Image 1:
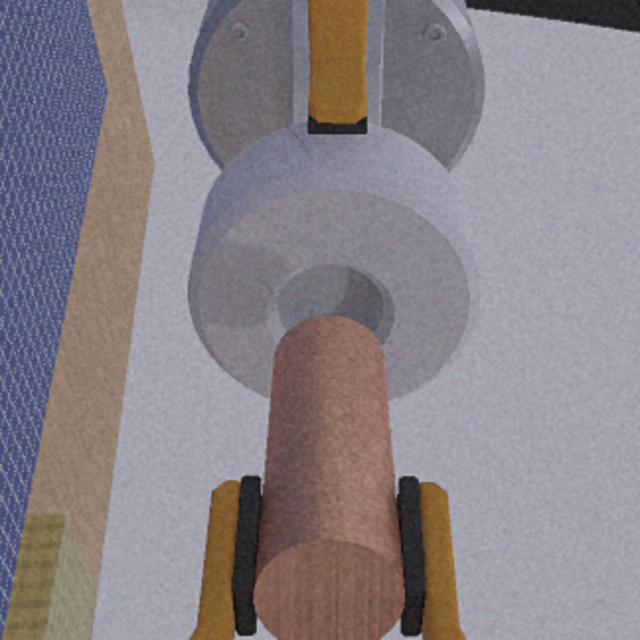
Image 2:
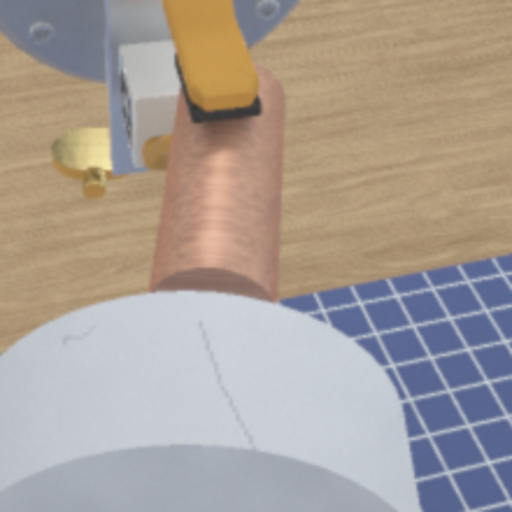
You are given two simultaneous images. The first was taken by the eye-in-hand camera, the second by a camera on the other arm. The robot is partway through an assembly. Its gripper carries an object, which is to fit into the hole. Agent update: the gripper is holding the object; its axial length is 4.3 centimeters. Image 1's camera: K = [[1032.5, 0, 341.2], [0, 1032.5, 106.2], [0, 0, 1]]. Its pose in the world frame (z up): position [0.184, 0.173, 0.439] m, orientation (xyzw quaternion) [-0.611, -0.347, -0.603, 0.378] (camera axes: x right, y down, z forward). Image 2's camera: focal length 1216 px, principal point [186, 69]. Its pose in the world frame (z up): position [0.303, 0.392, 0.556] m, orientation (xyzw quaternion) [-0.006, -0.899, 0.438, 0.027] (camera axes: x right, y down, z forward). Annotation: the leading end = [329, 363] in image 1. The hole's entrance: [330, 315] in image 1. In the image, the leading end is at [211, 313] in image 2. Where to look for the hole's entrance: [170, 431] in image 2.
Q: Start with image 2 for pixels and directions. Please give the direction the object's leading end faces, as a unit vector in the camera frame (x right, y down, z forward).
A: [-0.09, 0.60, -0.80]

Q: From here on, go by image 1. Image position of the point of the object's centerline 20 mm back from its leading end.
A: [329, 454]

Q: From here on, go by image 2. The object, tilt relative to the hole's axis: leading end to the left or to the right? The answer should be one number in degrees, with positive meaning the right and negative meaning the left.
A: -5

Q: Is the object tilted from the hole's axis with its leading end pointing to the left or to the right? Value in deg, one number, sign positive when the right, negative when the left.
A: -5

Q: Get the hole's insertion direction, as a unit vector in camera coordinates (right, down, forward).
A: [0.00, 0.59, -0.80]

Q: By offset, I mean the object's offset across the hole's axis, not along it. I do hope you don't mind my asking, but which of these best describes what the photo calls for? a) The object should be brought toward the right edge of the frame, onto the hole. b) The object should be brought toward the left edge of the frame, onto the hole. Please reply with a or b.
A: b

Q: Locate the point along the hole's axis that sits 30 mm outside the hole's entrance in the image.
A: [172, 245]

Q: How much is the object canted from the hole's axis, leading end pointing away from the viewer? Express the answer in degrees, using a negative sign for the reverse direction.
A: 0

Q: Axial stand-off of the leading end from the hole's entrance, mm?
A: 18 mm

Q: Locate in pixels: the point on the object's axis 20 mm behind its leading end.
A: [221, 204]

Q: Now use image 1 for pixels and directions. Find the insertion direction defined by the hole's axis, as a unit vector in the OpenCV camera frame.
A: [0.00, -0.44, 0.90]

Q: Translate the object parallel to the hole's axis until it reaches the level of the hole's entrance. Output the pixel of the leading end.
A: [330, 290]

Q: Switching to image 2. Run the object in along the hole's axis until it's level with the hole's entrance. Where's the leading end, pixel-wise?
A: [214, 432]

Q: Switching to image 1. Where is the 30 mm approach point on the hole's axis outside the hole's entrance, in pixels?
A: [329, 448]
